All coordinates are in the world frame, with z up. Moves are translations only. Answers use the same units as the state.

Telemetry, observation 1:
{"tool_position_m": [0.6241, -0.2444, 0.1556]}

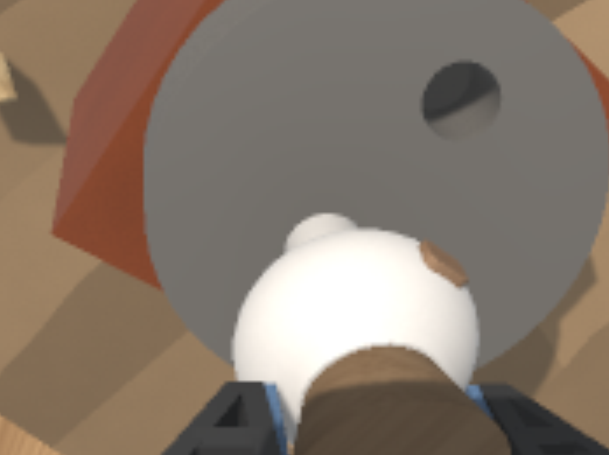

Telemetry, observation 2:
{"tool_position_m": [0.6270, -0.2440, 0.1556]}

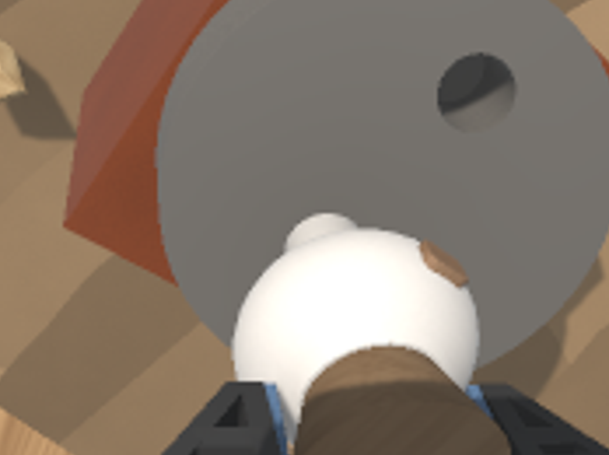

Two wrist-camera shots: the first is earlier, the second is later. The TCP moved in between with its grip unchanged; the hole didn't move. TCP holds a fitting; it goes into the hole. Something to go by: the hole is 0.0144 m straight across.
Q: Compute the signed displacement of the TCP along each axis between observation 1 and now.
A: [0.0029, 0.0004, 0.0000]
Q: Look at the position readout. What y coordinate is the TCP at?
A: -0.2440
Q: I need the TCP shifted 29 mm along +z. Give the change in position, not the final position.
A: [0.0000, 0.0000, 0.0290]
